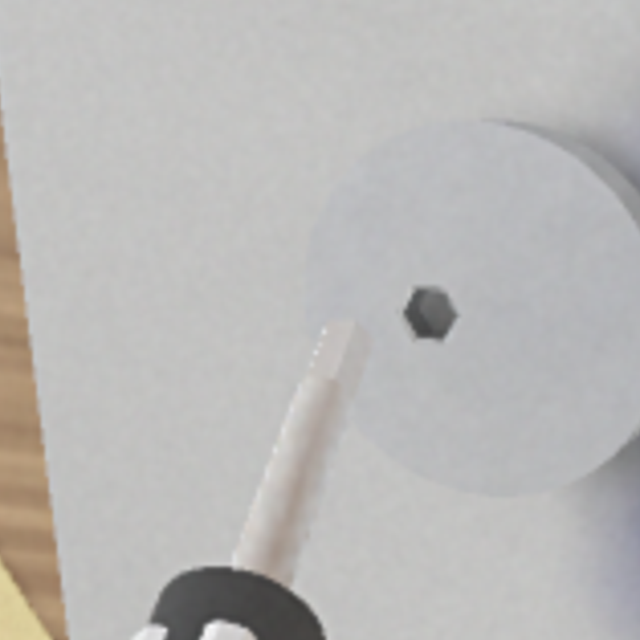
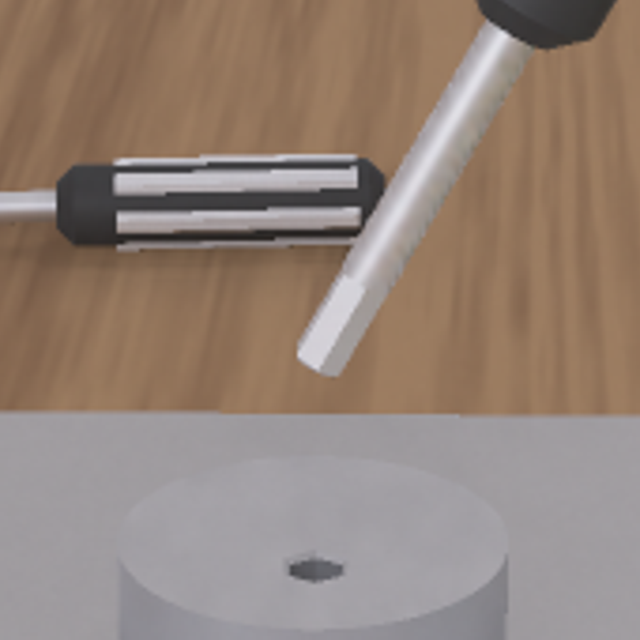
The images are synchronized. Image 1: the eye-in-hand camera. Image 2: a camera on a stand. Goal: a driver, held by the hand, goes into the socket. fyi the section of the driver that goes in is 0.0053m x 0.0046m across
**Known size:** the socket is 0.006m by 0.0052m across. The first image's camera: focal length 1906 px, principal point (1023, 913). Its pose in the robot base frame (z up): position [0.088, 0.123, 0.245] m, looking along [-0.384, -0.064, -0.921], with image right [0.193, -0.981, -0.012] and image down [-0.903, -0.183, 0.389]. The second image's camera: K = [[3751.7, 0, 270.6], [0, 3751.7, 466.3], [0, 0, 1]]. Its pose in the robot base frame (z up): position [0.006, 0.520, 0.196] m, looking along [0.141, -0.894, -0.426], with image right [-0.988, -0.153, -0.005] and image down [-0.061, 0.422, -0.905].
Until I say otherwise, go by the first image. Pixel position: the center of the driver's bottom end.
(348, 337)

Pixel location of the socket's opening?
(428, 315)

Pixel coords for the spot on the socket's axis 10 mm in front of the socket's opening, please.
(400, 324)

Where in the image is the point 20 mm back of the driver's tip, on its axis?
(301, 465)

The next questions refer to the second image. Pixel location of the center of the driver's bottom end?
(315, 364)

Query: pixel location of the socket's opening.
(315, 566)

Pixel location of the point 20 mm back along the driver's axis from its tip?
(416, 193)

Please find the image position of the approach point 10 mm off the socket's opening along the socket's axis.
(315, 476)

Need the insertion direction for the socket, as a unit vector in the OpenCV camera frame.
[0.00, 0.90, 0.43]

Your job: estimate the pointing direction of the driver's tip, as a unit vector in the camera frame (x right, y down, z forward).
[-0.48, 0.81, 0.35]

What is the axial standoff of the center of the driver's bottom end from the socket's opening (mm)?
22.7

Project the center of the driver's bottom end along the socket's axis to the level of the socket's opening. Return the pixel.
(315, 571)

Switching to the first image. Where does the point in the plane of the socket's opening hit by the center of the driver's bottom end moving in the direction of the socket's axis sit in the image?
(417, 314)

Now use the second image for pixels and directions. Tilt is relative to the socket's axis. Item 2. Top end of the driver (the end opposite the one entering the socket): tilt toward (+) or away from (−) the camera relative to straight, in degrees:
-2°

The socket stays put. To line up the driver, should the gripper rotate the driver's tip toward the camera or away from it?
Rotate the tip 2° away from the camera.

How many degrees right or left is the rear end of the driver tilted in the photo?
29° right.

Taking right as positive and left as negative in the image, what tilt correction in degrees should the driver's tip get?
29°

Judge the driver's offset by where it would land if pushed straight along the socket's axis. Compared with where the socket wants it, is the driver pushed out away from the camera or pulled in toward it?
Pulled in

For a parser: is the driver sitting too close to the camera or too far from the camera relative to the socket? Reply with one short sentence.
It is too close to the camera.
